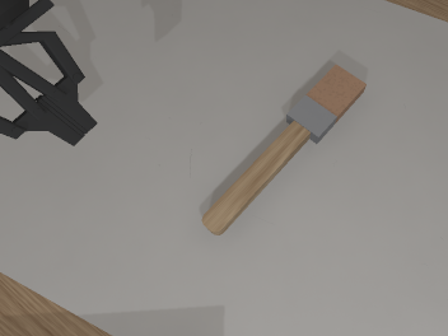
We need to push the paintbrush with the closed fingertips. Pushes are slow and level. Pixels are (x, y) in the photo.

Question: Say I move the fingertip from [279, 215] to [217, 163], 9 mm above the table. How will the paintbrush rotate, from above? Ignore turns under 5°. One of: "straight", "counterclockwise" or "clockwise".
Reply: clockwise
